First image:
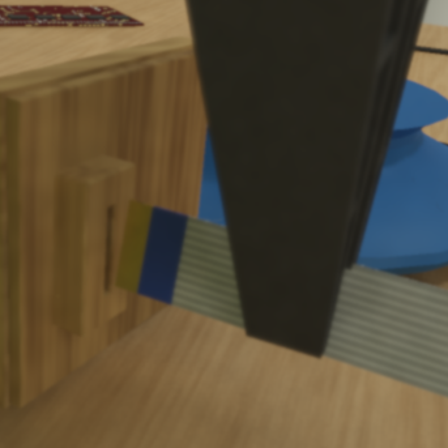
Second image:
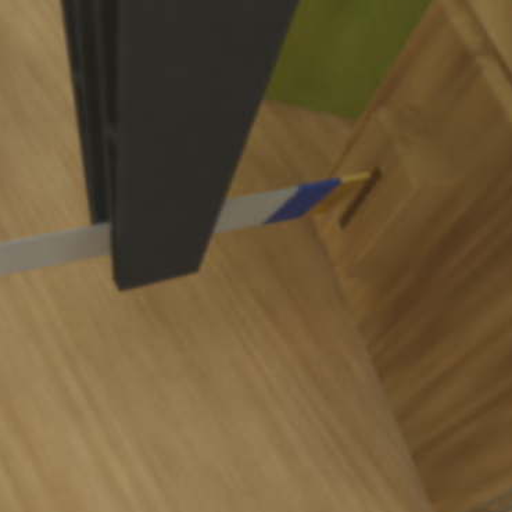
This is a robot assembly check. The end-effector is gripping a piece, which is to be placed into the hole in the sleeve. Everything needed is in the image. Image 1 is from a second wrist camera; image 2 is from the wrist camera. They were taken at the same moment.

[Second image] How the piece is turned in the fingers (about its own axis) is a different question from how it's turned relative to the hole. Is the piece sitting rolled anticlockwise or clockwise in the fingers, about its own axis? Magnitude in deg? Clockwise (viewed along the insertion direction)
29 deg clockwise

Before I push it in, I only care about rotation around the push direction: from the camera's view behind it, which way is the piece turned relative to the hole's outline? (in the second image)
Clockwise

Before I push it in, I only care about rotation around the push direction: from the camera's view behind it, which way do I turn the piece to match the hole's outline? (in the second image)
Counterclockwise

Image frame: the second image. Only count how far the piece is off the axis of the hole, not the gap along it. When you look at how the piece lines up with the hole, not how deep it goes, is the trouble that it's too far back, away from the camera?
No

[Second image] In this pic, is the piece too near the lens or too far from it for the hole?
Too near

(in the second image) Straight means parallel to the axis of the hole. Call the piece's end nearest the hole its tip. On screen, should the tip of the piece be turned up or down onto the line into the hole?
down

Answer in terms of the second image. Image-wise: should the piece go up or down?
Down

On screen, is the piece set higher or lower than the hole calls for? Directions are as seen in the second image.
higher
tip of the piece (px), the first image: (123, 243)
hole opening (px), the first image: (109, 251)
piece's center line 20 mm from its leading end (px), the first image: (241, 280)
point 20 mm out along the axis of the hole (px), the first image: (222, 289)
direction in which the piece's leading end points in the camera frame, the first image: [-0.88, -0.29, 0.38]
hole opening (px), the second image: (356, 199)
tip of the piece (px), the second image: (346, 193)
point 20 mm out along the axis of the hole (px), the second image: (220, 218)
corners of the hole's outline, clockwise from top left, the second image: (375, 164), (380, 174), (339, 231), (335, 221)
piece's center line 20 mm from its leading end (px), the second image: (209, 219)
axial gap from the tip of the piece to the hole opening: 2 mm
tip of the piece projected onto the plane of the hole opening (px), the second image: (362, 191)
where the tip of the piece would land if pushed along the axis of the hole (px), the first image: (110, 239)
